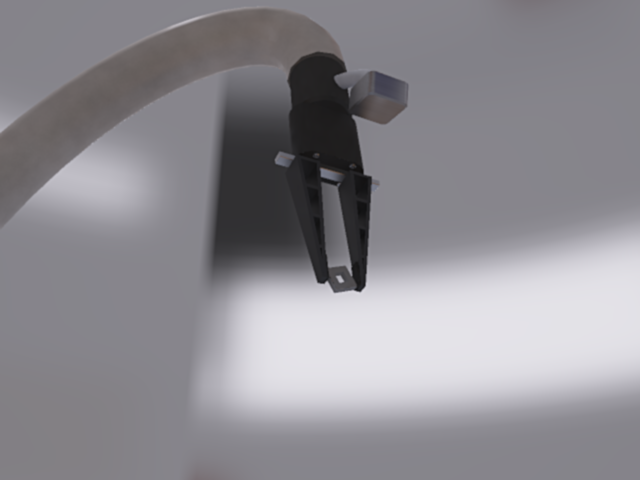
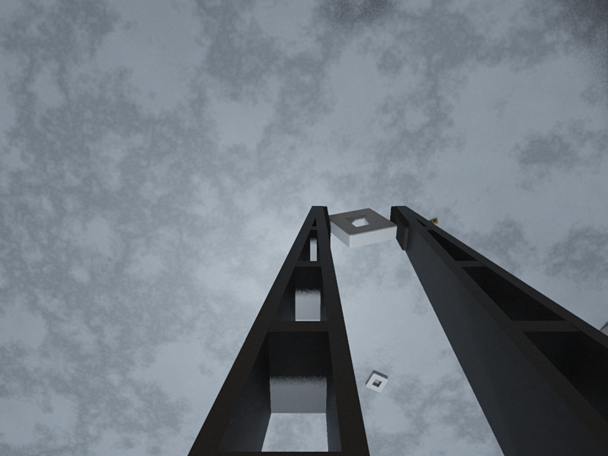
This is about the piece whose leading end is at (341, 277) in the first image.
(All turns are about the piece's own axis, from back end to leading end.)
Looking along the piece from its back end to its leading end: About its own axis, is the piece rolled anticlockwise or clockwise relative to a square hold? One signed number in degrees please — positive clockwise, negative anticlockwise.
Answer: 23
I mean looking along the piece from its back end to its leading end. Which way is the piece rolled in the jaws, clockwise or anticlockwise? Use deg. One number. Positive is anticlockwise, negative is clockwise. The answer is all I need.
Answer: -23
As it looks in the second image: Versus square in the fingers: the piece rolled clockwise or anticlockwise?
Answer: Anticlockwise
